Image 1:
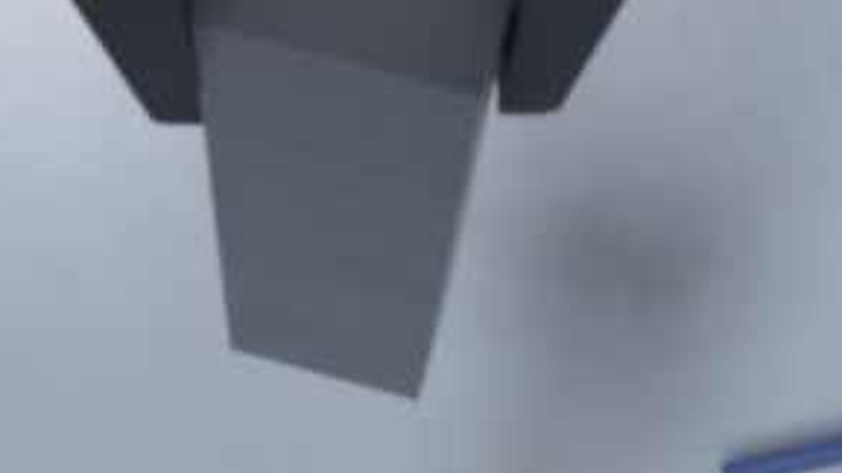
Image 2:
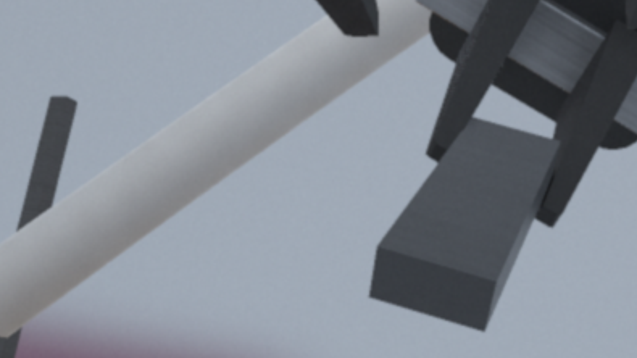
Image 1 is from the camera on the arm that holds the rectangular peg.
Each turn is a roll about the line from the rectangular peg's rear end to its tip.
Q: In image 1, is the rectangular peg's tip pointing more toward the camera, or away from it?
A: away
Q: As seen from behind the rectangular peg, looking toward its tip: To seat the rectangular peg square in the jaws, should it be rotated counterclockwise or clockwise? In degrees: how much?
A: counterclockwise, 17°
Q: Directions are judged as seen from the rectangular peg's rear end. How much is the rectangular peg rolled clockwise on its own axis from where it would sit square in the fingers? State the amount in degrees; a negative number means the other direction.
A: +17
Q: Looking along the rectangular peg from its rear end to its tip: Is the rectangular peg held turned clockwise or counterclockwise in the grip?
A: clockwise
